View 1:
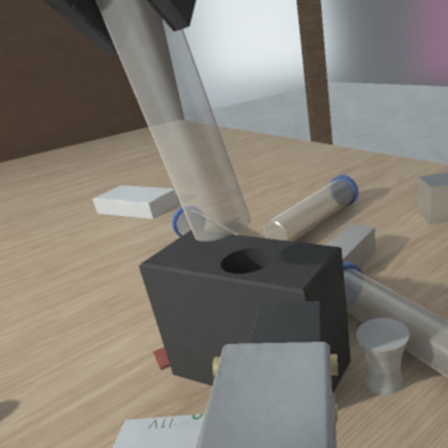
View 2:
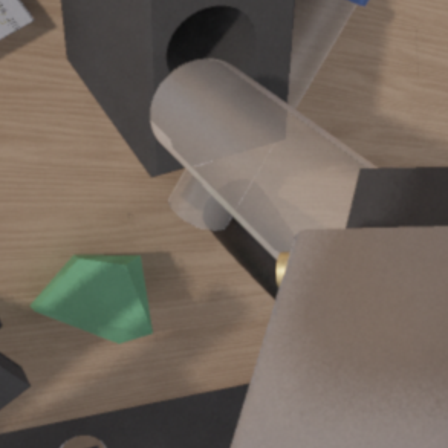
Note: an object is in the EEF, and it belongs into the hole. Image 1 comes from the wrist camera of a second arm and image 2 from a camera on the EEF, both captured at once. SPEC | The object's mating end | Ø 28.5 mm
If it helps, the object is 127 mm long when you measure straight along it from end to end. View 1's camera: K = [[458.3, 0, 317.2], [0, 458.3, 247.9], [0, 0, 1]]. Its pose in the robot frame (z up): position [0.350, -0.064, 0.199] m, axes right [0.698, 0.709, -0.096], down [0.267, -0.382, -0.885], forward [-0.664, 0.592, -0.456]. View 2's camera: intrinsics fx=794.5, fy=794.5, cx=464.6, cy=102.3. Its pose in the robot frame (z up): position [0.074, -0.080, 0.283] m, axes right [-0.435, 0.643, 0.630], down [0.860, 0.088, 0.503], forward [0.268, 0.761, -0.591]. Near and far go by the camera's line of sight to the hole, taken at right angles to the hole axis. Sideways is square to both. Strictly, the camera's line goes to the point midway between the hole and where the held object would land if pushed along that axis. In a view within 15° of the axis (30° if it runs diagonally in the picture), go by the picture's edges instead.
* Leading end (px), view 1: (224, 229)
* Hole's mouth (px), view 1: (246, 260)
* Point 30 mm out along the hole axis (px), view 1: (237, 209)
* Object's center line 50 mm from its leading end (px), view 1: (185, 129)
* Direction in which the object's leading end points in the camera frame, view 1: [0.27, 0.88, 0.38]
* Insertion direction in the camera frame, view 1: [0.10, 0.88, 0.46]
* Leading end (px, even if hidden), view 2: (201, 107)
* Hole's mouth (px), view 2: (212, 48)
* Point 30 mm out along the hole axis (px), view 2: (259, 97)
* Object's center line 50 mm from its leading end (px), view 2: (289, 181)
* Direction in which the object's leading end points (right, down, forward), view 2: [-0.64, -0.34, 0.69]
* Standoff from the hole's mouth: 25.8 mm
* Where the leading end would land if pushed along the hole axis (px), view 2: (163, 62)
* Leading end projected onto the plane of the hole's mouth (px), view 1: (233, 274)
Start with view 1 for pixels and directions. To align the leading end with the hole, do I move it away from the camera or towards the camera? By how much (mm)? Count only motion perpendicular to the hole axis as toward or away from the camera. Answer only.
Away, 13.0 mm
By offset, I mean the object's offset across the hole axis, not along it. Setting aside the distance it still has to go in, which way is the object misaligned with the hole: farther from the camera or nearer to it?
Nearer
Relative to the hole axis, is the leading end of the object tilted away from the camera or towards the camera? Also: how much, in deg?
Towards, 6°
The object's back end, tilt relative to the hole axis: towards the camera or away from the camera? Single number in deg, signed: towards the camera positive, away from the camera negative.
-6
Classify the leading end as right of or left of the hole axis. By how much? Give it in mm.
Left, 8.3 mm
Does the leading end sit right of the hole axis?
No
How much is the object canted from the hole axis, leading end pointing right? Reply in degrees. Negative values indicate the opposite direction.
9
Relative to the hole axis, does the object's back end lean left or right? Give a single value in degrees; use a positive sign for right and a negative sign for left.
-9
